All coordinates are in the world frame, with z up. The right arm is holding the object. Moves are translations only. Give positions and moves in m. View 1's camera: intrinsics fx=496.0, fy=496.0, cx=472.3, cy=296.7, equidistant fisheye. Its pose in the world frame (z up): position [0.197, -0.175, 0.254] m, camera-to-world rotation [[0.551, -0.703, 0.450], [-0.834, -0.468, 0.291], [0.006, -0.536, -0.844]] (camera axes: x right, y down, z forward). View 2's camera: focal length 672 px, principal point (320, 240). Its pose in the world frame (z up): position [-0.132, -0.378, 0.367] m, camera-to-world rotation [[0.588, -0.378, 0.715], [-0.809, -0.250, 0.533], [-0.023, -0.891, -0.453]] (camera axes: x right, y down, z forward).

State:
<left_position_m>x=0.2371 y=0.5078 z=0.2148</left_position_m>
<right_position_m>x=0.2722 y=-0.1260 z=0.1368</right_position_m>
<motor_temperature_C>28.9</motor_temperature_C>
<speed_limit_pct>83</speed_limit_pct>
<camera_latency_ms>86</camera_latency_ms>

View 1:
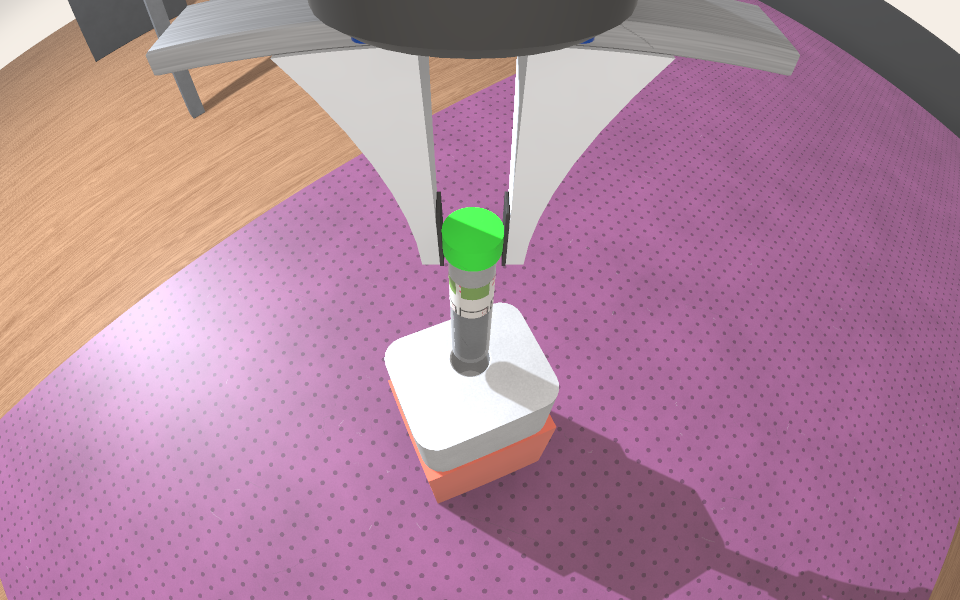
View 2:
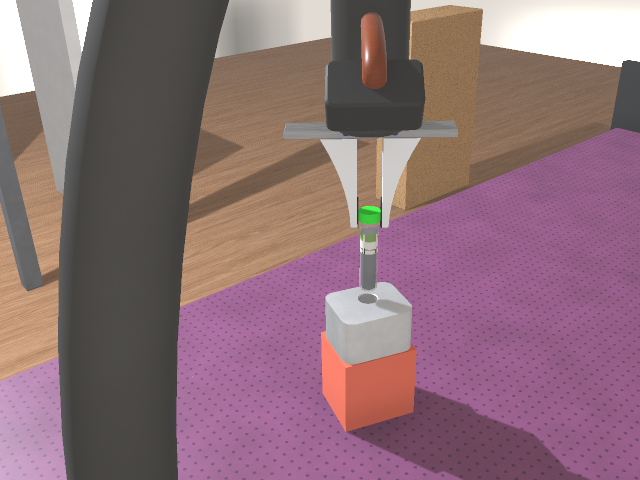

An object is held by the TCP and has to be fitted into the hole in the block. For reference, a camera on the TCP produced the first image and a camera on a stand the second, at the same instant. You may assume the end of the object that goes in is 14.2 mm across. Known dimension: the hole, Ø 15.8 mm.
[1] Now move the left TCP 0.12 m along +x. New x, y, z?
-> x=0.3571 y=0.5078 z=0.2148

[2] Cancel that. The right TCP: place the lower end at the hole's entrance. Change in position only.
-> x=0.0007 y=0.0005 z=-0.0110
